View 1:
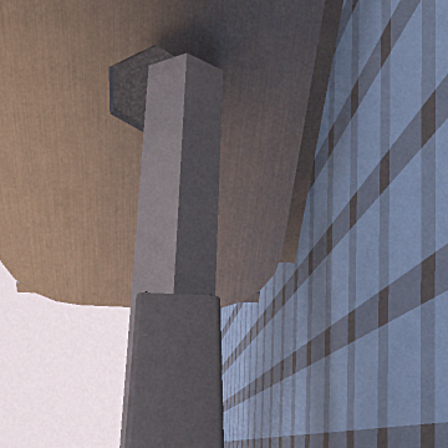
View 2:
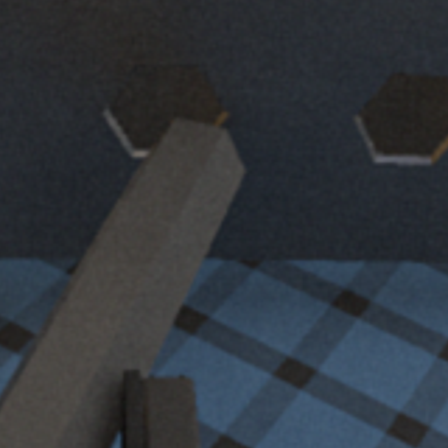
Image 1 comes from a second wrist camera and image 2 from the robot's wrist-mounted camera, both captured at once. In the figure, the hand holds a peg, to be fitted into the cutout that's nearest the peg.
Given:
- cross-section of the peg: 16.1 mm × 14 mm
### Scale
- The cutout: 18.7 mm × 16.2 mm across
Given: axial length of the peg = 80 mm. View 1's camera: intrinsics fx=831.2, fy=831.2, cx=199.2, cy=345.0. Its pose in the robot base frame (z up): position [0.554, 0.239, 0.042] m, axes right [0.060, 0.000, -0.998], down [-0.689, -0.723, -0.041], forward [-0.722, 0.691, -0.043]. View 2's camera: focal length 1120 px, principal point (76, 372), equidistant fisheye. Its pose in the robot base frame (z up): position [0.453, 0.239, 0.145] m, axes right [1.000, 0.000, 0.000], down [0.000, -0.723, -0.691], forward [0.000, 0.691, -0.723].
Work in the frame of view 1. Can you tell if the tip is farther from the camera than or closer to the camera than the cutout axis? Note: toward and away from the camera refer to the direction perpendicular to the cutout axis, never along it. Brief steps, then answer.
View 1: tip at (185, 82), cutout at (153, 93)
View 2: tip at (197, 159), cutout at (165, 112)
Let g be the gap along the axis, d the offset away from view 1's camera, and s the offset to the right in view 1
s ≈ 6.0 mm
In view 1 it looks -2.6 mm out along the axis: 0.49 g + 0.87 d - 0.03 s = -2.6
In view 2 it looks 8.0 mm out along the axis: 0.55 g - 0.13 d + 0.83 s = 8.0
Solving: g = 4.3 mm, d = -5.2 mm
Answer: closer
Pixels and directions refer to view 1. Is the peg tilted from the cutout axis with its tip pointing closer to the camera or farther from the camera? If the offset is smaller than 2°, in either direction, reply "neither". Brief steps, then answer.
If it were straight, the peg would be seen about 29° from end-on
It's seen about 50° from end-on
Its tail end leans 50 - 29 = 21° farther from the camera, so its tip points closer to the camera
Answer: closer
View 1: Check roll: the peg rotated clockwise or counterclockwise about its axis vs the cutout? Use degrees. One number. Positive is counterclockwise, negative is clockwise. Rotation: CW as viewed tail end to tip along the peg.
0
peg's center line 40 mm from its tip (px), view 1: (175, 267)
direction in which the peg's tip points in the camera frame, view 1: [0.04, -0.92, 0.38]
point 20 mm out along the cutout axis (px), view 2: (174, 187)
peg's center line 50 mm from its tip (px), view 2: (85, 363)
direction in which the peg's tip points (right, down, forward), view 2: [0.36, -0.66, 0.65]
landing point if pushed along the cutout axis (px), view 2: (195, 143)
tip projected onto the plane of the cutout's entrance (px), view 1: (185, 71)
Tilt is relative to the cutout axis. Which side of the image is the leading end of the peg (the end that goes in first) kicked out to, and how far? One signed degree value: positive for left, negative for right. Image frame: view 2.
-21°
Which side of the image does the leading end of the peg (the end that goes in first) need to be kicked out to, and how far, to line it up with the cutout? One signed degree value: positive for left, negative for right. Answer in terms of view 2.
21°
